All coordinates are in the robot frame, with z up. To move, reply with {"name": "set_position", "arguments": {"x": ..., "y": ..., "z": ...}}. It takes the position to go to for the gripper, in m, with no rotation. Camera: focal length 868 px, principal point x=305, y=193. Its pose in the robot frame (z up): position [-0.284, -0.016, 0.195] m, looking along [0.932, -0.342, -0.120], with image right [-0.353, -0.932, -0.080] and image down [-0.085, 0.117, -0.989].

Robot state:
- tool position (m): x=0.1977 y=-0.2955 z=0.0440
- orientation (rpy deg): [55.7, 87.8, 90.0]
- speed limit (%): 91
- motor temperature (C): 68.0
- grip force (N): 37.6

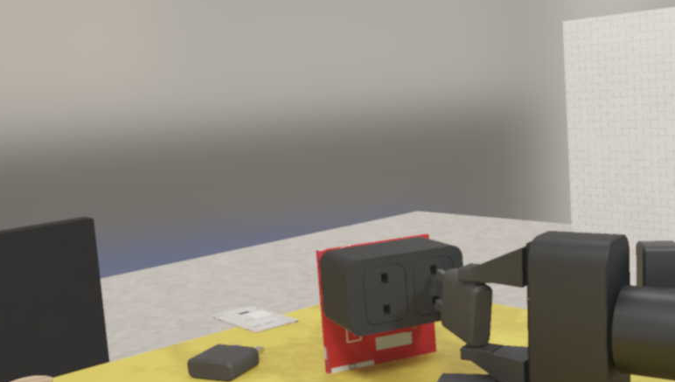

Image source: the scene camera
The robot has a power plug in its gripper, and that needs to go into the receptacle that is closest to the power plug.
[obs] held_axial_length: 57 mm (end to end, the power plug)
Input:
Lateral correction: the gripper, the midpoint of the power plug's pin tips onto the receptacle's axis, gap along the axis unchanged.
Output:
{"name": "set_position", "arguments": {"x": 0.1977, "y": -0.2964, "z": 0.0448}}
